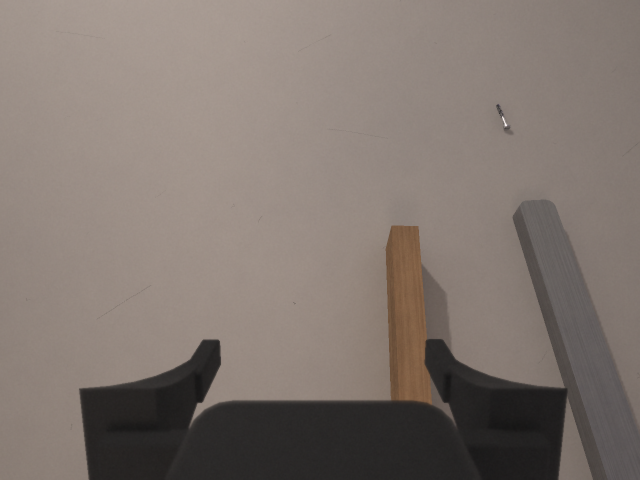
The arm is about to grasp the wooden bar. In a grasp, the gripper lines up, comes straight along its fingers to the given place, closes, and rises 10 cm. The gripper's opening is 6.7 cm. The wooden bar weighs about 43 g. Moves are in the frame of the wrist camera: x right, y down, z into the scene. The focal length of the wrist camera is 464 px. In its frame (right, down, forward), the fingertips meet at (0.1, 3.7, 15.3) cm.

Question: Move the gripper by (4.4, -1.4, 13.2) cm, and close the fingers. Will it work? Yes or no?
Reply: Yes

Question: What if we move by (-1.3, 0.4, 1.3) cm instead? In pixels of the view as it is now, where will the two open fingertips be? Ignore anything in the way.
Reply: (192, 353) and (380, 353)

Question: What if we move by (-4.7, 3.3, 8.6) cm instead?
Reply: (165, 375) and (295, 375)

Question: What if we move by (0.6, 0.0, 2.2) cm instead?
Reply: (250, 338) and (428, 337)

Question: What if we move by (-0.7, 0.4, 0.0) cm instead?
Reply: (200, 363) and (403, 363)
